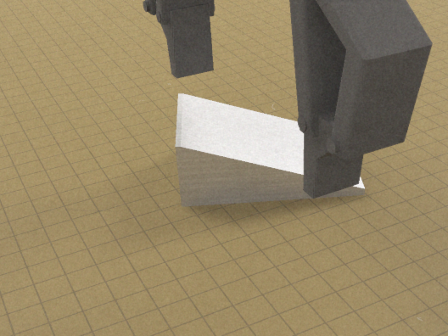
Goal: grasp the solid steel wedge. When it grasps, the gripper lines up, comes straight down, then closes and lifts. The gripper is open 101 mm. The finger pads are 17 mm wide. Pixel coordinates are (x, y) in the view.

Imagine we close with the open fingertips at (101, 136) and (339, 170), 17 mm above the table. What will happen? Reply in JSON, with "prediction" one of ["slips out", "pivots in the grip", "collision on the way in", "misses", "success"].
{"prediction": "slips out"}
